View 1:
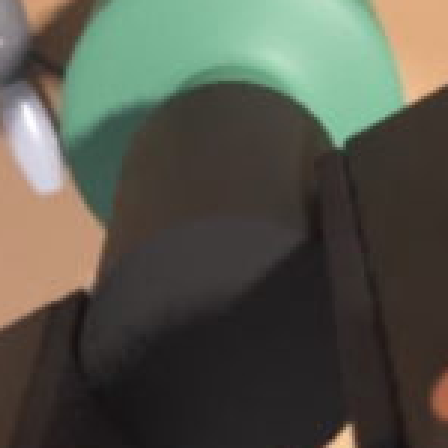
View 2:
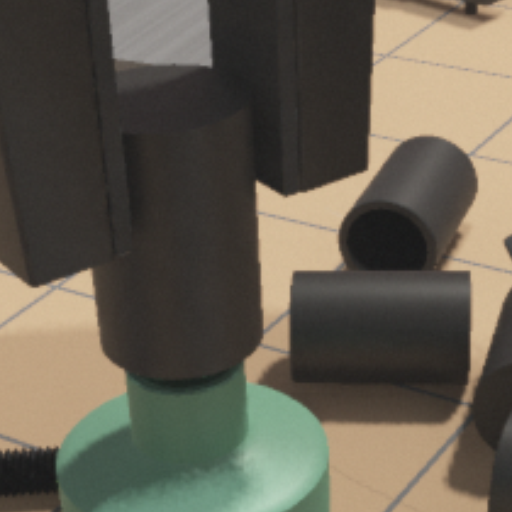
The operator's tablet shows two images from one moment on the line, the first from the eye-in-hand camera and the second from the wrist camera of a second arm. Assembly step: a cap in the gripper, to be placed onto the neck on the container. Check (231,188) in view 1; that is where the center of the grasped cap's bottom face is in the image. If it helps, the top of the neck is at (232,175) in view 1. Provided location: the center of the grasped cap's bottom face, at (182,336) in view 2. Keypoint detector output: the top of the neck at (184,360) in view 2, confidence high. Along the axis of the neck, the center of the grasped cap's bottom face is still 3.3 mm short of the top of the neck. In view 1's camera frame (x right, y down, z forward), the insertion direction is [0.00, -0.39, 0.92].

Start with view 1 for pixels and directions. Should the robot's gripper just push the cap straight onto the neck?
Yes. It's lined up and straight, so push it straight on.
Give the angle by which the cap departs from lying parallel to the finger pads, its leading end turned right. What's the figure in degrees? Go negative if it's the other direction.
0
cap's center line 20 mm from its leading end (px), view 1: (229,288)
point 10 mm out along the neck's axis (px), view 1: (231,218)
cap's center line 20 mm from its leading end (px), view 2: (168,182)
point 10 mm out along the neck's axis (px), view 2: (177,287)
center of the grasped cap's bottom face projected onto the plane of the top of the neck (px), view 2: (184,360)
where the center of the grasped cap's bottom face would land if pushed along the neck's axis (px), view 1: (232,175)
